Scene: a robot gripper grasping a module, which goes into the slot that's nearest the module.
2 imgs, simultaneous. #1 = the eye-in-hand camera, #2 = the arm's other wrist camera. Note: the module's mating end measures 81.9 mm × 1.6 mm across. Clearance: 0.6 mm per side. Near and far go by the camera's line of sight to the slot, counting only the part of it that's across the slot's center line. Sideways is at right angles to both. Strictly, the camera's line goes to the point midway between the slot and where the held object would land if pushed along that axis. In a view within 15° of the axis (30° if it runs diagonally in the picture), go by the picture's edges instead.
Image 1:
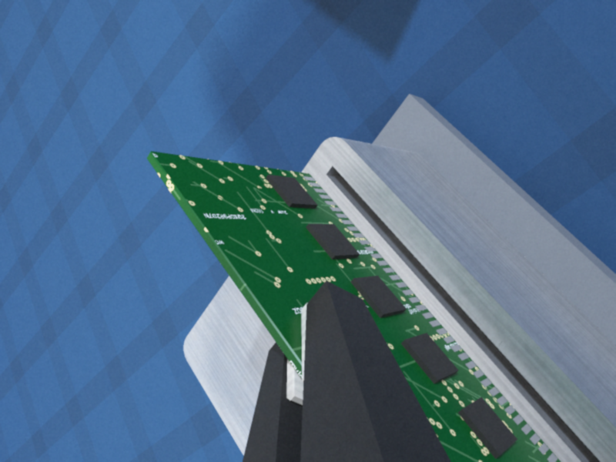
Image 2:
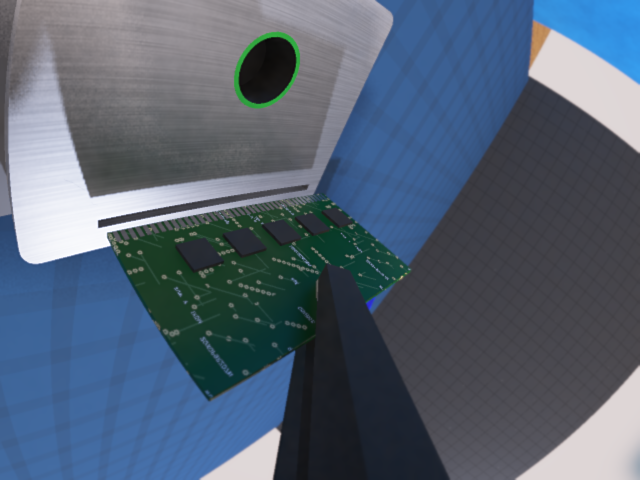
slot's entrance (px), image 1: [446, 300]
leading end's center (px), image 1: [426, 312]
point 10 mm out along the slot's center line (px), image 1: [423, 306]
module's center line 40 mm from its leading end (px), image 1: [305, 342]
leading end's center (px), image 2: [238, 208]
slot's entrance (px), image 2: [225, 200]
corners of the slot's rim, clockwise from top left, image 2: [100, 219], [308, 184], [305, 190], [100, 228]
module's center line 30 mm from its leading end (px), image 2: [305, 277]
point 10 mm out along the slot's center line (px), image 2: [244, 218]
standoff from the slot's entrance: 7.2 mm
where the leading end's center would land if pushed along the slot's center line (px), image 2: [225, 195]
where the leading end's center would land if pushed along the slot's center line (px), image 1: [442, 308]

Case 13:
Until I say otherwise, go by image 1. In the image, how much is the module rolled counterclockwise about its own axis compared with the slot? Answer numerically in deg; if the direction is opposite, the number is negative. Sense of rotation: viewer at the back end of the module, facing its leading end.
0

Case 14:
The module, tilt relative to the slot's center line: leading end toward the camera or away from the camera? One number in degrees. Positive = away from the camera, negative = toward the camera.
2

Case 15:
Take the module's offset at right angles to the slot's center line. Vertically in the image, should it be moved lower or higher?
Higher

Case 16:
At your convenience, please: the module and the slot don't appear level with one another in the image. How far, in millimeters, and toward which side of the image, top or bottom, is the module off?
Toward the bottom, 1.3 mm

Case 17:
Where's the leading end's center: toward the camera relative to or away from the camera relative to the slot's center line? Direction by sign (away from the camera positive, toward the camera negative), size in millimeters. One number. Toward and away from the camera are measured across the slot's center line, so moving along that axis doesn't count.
1.3

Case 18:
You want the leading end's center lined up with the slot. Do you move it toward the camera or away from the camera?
toward

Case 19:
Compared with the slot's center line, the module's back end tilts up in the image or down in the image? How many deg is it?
0°

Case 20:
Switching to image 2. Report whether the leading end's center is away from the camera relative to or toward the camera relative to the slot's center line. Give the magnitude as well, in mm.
toward, 1.5 mm
